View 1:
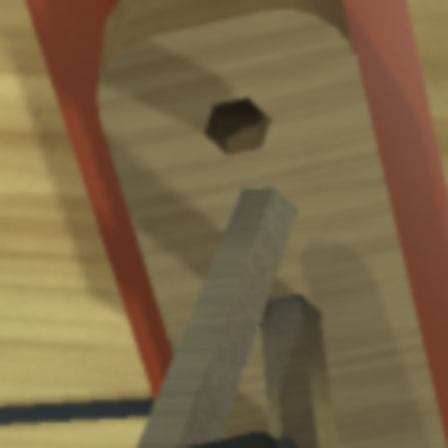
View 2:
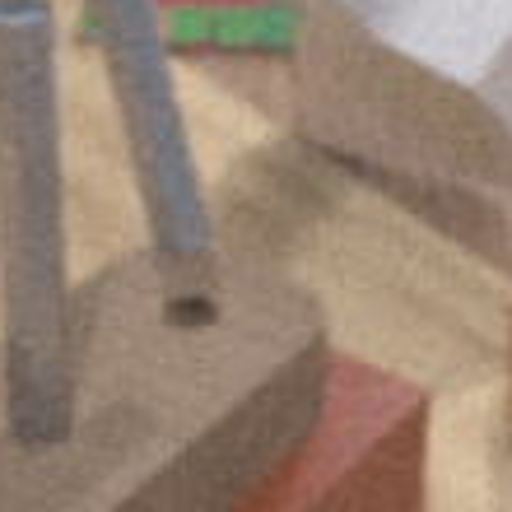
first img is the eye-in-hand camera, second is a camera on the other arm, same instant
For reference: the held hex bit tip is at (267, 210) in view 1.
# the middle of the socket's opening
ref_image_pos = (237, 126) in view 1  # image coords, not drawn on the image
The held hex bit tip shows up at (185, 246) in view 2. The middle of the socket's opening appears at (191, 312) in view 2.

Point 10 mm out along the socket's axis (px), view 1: (241, 174)
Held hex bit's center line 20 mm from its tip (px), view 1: (219, 336)
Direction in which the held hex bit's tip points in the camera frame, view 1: [0.31, -0.44, 0.85]
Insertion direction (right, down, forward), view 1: [0.03, -0.39, 0.92]
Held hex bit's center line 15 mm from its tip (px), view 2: (154, 128)
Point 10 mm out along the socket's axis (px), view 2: (191, 243)
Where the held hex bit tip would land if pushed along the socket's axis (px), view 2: (186, 332)
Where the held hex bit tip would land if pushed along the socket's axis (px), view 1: (261, 149)
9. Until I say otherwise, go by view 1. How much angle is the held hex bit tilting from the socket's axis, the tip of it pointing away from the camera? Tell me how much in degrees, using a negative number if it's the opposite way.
-3
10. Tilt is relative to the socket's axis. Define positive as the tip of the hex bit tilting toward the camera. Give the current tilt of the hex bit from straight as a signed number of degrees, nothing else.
3
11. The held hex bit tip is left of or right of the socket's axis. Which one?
Right
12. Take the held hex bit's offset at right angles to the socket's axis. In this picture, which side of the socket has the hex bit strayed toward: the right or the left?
It has strayed toward the right.
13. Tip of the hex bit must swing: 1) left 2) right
1
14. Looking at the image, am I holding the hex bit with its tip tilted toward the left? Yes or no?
No
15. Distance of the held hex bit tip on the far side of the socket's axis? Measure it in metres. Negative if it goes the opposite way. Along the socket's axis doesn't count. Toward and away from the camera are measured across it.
0.0033
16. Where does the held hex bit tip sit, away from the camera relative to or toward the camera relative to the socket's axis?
Away
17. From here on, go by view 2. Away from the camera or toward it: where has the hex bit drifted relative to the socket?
Toward it
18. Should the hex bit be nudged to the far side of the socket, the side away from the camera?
Yes
